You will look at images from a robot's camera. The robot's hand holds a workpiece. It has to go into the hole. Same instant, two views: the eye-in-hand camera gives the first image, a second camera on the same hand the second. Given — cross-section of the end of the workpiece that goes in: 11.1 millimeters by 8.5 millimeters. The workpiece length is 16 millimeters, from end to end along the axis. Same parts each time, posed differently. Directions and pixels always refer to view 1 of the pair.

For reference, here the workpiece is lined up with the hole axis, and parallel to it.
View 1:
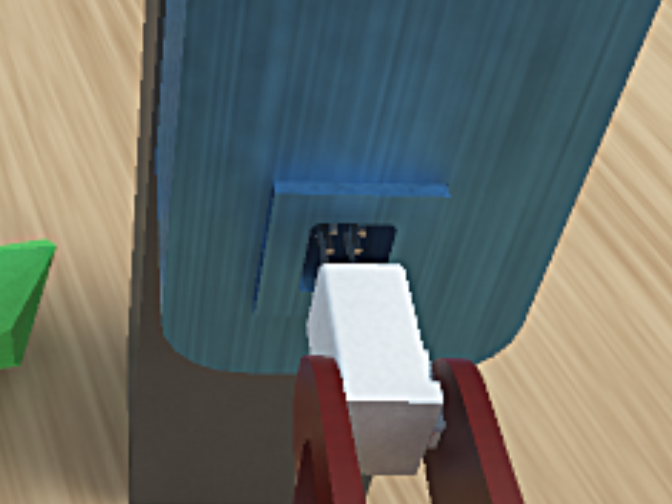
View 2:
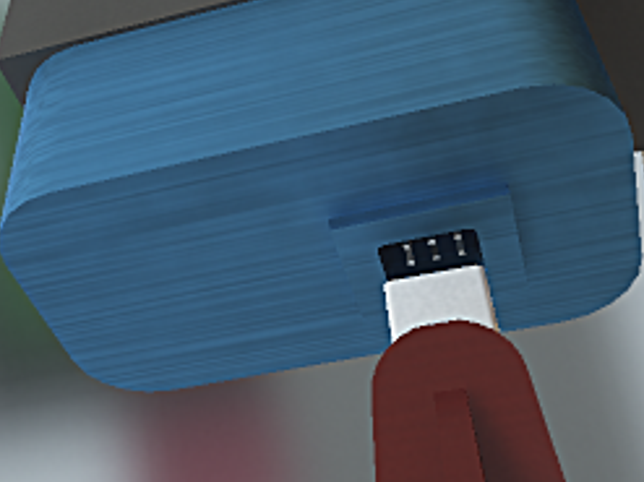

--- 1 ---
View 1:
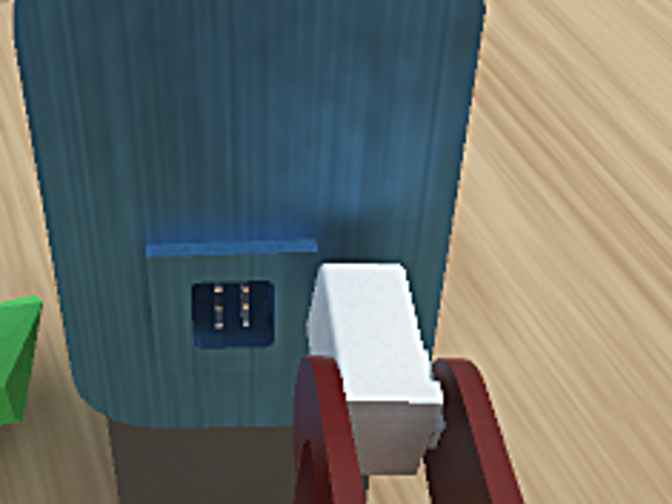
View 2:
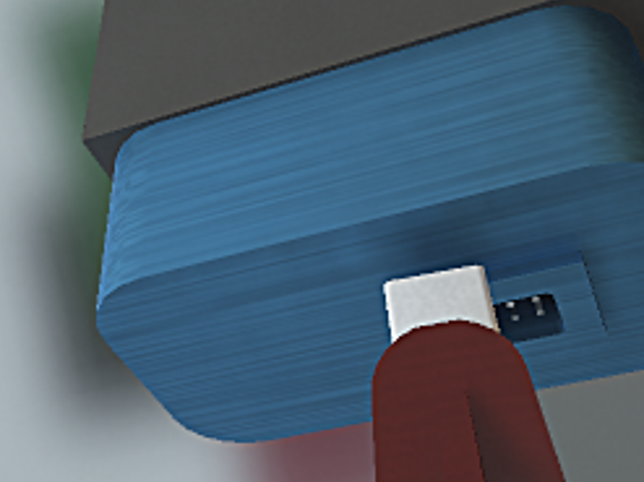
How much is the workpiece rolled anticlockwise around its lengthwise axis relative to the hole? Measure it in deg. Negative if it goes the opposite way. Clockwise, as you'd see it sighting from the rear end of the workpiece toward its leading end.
-5.9
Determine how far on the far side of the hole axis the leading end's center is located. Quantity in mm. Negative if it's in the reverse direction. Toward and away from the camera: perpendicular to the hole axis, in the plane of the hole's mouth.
-4.7
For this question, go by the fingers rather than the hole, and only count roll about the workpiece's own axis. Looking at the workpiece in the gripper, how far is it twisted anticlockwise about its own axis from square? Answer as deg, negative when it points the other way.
0.0
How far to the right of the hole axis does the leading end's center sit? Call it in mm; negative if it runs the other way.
12.8
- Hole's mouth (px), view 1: (233, 316)
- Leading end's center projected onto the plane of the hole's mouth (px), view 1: (350, 277)
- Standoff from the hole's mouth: 2.5 mm
